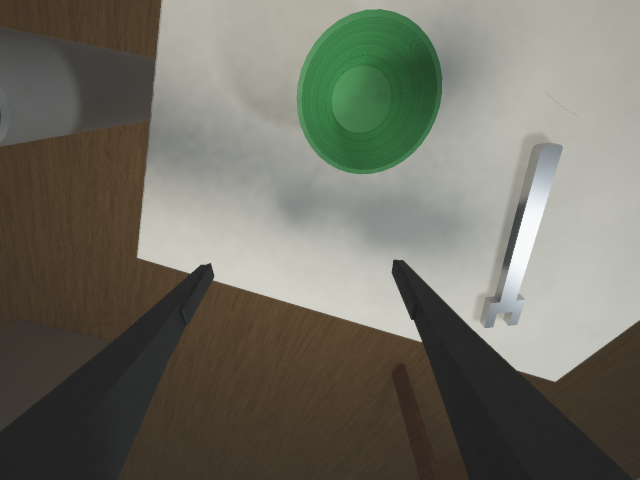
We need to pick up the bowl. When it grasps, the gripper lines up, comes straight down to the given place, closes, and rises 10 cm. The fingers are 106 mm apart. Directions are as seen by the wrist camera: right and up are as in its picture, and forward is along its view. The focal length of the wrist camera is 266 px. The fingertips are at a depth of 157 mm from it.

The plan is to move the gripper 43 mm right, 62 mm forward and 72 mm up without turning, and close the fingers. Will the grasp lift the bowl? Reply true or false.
false
